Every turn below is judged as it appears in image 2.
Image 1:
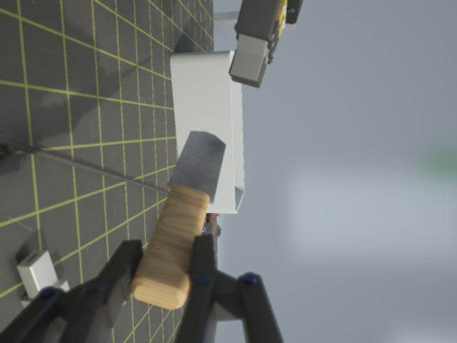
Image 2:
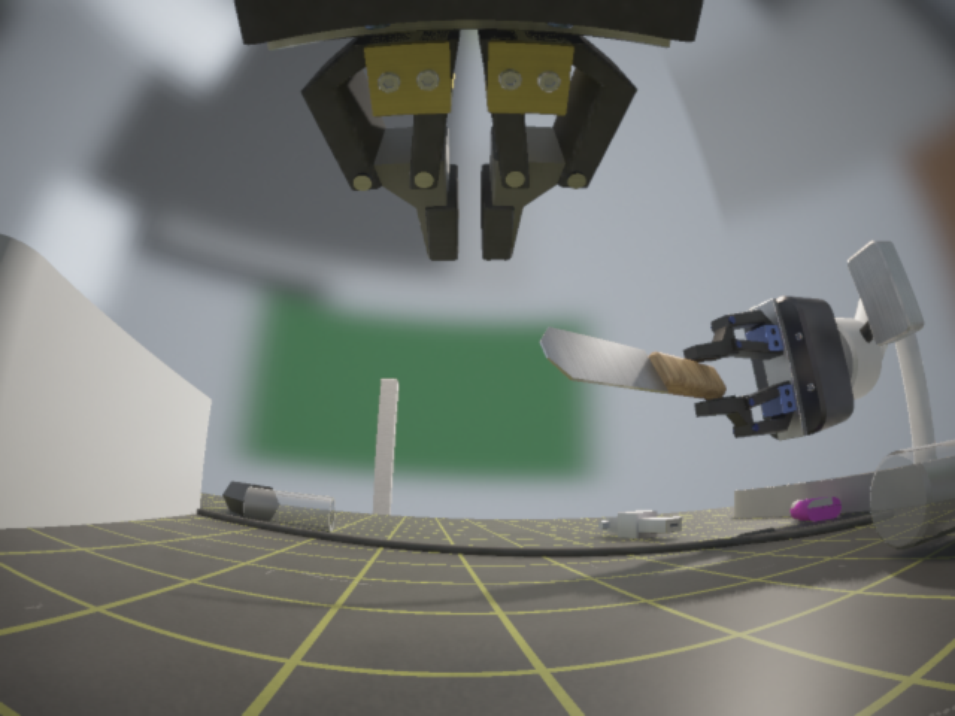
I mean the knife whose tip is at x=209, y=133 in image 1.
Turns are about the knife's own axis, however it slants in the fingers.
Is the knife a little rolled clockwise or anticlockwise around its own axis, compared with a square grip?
anticlockwise
